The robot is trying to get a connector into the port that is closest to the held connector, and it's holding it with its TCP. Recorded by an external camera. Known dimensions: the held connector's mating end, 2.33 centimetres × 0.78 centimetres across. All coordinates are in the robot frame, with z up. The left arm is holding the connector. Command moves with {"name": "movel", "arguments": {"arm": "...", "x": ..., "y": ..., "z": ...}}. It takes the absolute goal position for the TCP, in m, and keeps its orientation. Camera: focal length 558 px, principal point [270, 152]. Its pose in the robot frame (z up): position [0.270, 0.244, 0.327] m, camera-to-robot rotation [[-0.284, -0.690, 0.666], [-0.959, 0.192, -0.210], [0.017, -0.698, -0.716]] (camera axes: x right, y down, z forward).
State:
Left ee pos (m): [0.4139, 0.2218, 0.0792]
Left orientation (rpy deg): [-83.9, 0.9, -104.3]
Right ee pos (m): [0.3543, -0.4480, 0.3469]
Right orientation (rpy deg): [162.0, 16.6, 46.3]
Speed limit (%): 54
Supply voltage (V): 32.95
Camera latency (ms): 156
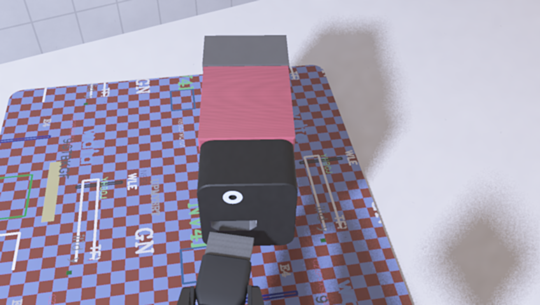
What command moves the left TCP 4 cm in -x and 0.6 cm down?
{"name": "movel", "arguments": {"arm": "left", "x": 0.3739, "y": 0.2218, "z": 0.0732}}
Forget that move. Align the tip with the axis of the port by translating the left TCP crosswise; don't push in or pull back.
{"name": "movel", "arguments": {"arm": "left", "x": 0.4136, "y": 0.2208, "z": 0.0812}}
